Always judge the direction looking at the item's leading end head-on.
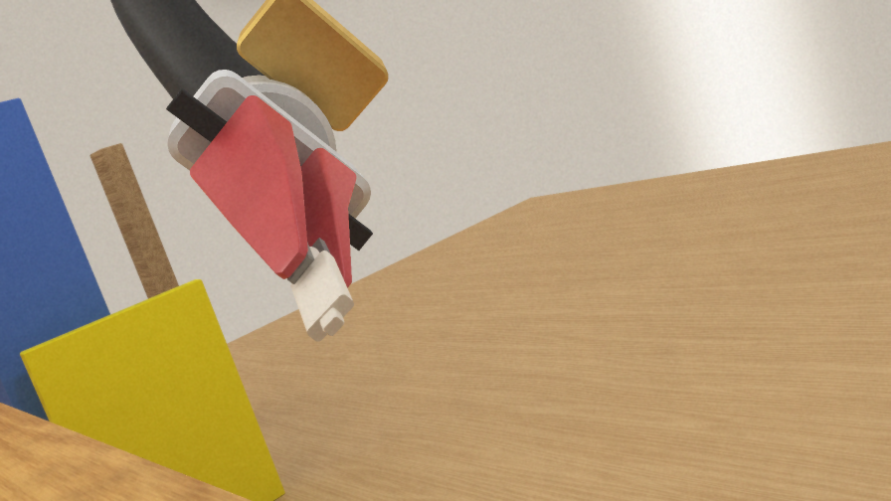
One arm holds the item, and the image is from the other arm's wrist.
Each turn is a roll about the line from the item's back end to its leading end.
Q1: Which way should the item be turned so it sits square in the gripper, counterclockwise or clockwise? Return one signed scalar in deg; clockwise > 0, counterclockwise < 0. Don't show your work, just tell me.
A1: -5
